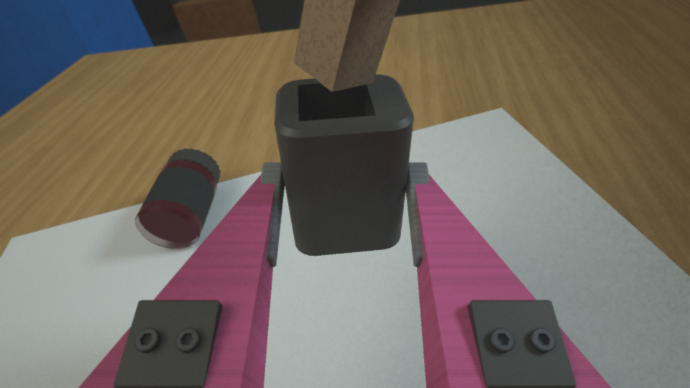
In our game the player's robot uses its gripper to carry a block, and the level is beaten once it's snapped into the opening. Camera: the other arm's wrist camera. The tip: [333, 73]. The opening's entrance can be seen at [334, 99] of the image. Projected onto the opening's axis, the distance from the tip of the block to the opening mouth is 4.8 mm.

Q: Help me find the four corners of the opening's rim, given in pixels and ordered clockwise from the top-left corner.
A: [297, 84], [365, 80], [376, 115], [298, 121]

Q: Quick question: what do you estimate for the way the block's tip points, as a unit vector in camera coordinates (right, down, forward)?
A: [-0.25, 0.72, 0.64]

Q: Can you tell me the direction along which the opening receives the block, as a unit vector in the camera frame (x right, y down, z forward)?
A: [0.02, 0.73, 0.68]

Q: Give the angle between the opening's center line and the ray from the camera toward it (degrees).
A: 61

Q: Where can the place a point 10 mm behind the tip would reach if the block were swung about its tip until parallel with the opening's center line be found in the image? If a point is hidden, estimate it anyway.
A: [331, 35]

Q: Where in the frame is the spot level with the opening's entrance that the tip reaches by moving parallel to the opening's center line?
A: [334, 89]

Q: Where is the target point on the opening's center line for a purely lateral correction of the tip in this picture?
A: [333, 82]

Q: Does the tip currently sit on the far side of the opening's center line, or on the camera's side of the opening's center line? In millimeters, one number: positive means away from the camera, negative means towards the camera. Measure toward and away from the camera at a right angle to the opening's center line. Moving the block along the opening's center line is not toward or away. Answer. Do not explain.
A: 5.2

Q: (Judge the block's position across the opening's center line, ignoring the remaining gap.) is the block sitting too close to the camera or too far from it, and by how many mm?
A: too far from the camera, 5.2 mm
